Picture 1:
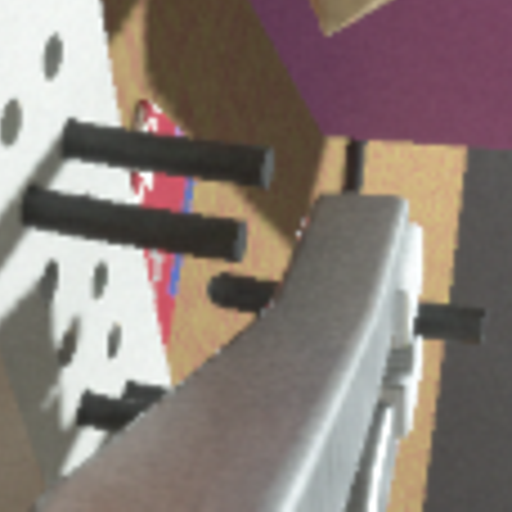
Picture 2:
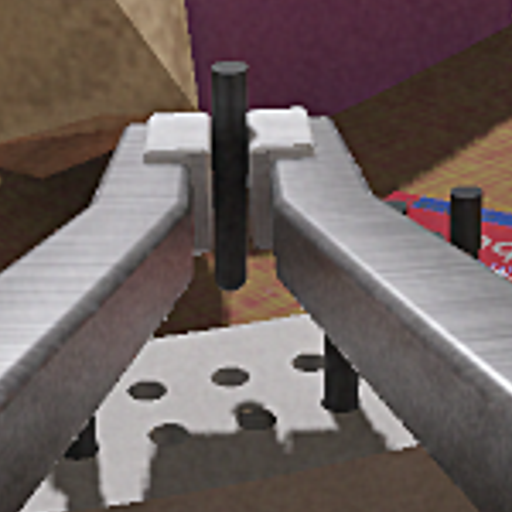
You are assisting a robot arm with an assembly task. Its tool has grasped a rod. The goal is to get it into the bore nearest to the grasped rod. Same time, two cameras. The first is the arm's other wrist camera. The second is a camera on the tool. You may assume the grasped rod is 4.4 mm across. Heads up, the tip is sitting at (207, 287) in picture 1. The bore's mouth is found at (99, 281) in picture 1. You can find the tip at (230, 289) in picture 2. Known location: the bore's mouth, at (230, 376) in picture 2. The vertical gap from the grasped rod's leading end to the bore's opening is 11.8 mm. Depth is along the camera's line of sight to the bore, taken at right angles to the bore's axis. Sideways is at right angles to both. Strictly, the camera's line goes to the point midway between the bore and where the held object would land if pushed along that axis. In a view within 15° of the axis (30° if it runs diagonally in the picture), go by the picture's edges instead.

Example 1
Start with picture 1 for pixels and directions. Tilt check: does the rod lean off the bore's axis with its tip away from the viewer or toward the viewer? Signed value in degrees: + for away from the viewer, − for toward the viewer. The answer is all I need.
1.7
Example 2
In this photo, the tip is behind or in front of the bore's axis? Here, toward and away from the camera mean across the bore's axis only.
behind
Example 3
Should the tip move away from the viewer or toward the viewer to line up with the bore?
toward
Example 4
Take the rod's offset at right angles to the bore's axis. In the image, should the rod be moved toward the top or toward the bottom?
Bottom
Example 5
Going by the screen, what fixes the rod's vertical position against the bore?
Bring it lower
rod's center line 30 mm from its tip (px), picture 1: (473, 325)
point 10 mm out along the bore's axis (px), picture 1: (184, 295)
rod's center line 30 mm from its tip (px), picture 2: (229, 75)
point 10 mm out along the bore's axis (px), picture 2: (229, 311)
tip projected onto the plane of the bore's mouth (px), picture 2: (232, 365)
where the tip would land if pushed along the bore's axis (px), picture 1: (108, 271)
